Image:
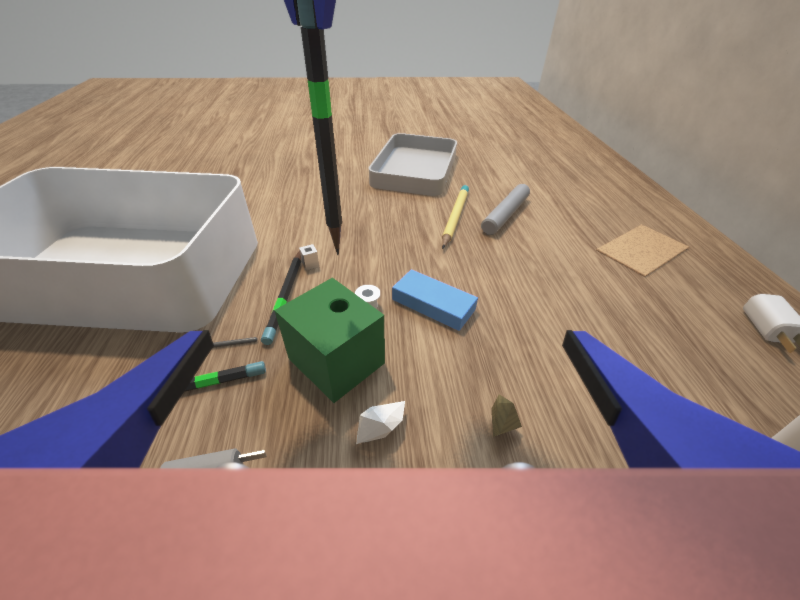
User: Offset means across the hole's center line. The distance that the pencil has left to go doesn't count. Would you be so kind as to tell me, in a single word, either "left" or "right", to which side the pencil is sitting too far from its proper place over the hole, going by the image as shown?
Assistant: right
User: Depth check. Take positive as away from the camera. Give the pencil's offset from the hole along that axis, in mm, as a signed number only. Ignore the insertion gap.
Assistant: +2.8
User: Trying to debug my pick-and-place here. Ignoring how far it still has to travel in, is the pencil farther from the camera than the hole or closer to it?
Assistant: Farther
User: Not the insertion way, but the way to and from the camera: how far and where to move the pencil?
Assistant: 2.8 mm closer to the camera
